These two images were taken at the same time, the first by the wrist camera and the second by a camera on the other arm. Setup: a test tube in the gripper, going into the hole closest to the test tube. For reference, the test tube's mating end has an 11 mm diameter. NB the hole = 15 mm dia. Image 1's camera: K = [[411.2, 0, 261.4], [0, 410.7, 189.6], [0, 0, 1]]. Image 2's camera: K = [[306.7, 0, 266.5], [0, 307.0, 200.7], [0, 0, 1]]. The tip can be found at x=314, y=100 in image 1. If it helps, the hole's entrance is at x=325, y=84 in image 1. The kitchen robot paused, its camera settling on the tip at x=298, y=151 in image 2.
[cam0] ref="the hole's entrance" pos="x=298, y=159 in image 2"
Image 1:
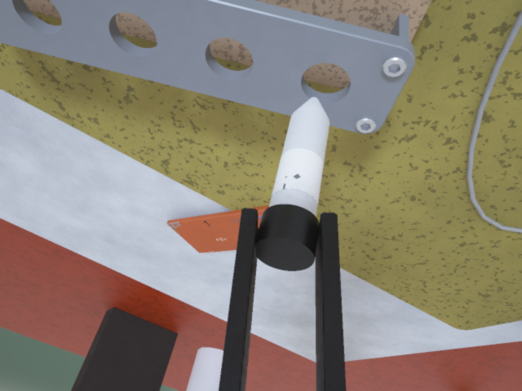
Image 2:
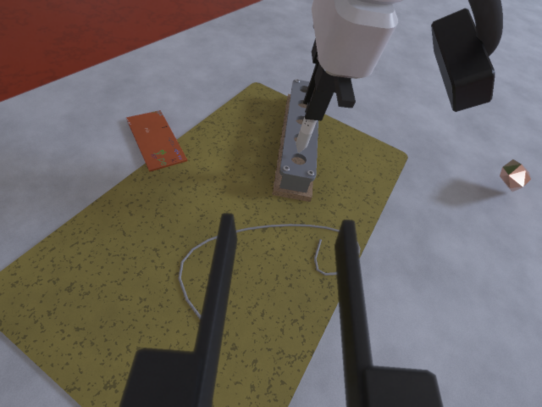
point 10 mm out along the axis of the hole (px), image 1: x=321, y=105
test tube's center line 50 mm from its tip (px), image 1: x=286, y=240
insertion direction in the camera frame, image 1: [0.20, -0.78, 0.59]
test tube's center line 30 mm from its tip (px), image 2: x=307, y=127
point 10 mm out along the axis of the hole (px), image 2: x=301, y=151
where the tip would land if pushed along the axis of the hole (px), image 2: x=297, y=157
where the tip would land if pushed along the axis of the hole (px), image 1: x=316, y=86
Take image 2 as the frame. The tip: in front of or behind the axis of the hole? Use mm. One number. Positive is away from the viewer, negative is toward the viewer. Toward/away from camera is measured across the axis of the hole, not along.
2.1
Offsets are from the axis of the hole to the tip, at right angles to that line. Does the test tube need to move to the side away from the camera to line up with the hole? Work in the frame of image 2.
No
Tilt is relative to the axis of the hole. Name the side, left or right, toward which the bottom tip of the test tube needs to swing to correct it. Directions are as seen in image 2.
right
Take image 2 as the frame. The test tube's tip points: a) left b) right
a
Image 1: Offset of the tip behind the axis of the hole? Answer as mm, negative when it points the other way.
1.2
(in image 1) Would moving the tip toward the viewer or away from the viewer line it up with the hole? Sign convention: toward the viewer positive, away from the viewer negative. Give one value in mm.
1.2
